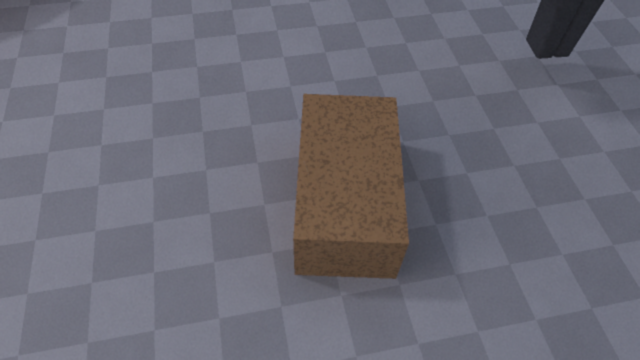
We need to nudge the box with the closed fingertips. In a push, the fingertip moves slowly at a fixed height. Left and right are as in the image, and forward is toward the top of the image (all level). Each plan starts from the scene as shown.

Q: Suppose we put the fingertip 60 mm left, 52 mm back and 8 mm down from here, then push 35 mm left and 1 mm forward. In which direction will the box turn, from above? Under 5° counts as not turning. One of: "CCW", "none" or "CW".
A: CCW

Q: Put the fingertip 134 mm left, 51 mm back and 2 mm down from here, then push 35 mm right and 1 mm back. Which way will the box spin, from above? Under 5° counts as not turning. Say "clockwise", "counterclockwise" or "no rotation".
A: clockwise

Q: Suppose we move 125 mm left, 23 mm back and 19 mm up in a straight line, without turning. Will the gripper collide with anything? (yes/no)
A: no

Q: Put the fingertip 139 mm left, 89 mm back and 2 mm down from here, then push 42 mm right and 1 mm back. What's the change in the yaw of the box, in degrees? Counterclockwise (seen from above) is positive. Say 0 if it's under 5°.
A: 31

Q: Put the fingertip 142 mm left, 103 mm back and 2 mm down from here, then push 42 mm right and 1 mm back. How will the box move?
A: It slides, and turns counterclockwise by about 30° (seen from above).

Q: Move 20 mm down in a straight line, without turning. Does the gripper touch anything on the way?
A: Yes.
